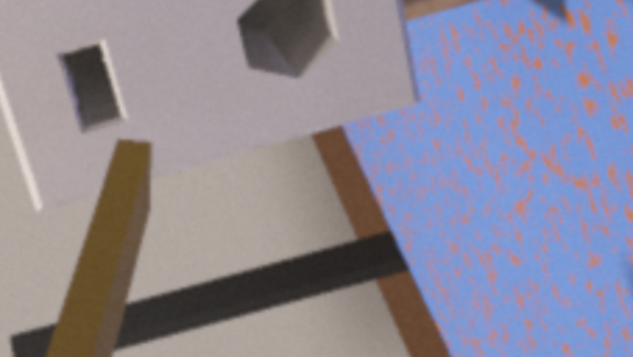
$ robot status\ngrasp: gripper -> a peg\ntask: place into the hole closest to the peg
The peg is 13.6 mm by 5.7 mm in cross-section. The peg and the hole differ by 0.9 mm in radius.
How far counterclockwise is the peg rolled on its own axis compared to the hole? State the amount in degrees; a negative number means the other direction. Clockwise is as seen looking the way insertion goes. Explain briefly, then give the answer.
Across its tip, its midline runs from (120, 172) to (148, 175)
Matched to the hole, that would run from (121, 175) to (148, 172)
So it's rolled about 16° clockwise
=> -16
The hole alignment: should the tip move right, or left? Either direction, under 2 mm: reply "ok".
left
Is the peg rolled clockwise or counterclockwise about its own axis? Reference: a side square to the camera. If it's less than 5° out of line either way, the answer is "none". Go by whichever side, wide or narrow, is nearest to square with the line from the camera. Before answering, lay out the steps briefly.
Across its tip, its midline runs from (120, 172) to (148, 175)
Square to the camera, that would run from (120, 169) to (148, 177)
So it's rolled about 13° counterclockwise
=> counterclockwise
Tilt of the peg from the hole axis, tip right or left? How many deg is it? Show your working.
Tip at (134, 173)
30 mm back along its center line: (103, 281)
If it were straight, that would be at (160, 262)
The difference has a component of 60.5 px left
At about 6.91 px/mm, that's 60.5 / 6.91 = 8.8 mm
Its back end leans asin(8.8 / 30) = 17° that way, so its tip points right
=> 17° right
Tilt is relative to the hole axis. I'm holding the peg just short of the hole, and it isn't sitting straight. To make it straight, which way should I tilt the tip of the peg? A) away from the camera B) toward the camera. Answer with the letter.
A
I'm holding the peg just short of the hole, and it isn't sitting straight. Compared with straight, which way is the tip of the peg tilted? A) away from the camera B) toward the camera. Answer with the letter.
B
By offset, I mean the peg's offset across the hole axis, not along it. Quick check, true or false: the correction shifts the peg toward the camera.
True
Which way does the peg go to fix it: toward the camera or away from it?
Toward the camera, 6.3 mm.
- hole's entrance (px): (92, 87)
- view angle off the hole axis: 22°
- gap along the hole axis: 26.7 mm
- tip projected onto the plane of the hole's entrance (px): (116, 113)
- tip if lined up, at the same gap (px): (107, 145)
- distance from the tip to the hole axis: 7.0 mm
